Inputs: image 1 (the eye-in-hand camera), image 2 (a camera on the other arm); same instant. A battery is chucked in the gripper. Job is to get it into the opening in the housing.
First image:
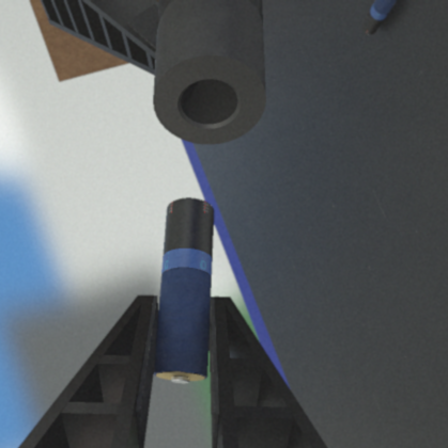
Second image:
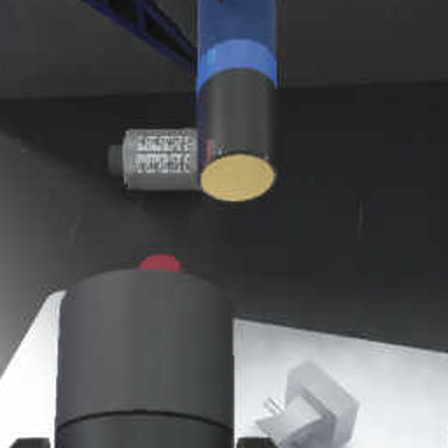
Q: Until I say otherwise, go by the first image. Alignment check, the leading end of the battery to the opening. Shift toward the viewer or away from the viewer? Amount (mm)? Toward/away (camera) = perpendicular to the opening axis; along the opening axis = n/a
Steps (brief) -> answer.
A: The first image: tip at (190, 210), opening at (209, 105)
The second image: tip at (237, 179), opening at (146, 314)
Let g be the gap along the axis, d the offset away from the first image's camera, and s the offset to the right in the first image
s ≈ -4.8 mm
In the first image it looks 27.7 mm out along the axis: 0.71 g + 0.7 d + 0.02 s = 27.7
In the second image it looks 15.6 mm across the axis (right is positive): 0.99 d + 0.12 s = 15.6
Solving: g = 23.0 mm, d = 16.3 mm
=> 16.3 mm toward

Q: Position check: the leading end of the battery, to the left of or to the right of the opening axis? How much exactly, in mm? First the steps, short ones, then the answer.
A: Tip at (190, 210), opening at (209, 105)
Gap along the axis ≈ 22.9 mm
Pushed straight in, it lands at (192, 146)
Its miss has a component of 16.1 px to the left
Scale that way ≈ 3.39 px/mm
Offset = 16.1 / 3.39 = 4.7 mm
=> 4.7 mm left

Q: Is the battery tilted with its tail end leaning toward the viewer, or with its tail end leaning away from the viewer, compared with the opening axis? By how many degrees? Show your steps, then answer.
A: If it were straight, the battery would be seen about 58° from end-on
It's seen about 58° from end-on
Its tail end leans 58 - 58 = 0°
=> 0°

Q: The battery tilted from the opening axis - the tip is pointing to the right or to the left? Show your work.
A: Tip at (190, 210)
50 mm back along its center line: (180, 376)
If it were straight, that would be at (186, 377)
The difference has a component of 5.8 px to the left
At about 3.81 px/mm, that's 5.8 / 3.81 = 1.5 mm
Its tail end leans asin(1.5 / 50) = 2° that way, so its tip points to the right
=> Right
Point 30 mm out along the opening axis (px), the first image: (208, 199)
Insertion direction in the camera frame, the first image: [0.02, -0.95, 0.30]
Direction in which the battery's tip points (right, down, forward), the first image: [0.05, -0.95, 0.29]
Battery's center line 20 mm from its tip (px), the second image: (236, 79)
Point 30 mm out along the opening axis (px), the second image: (149, 167)
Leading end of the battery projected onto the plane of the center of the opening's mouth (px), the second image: (238, 298)
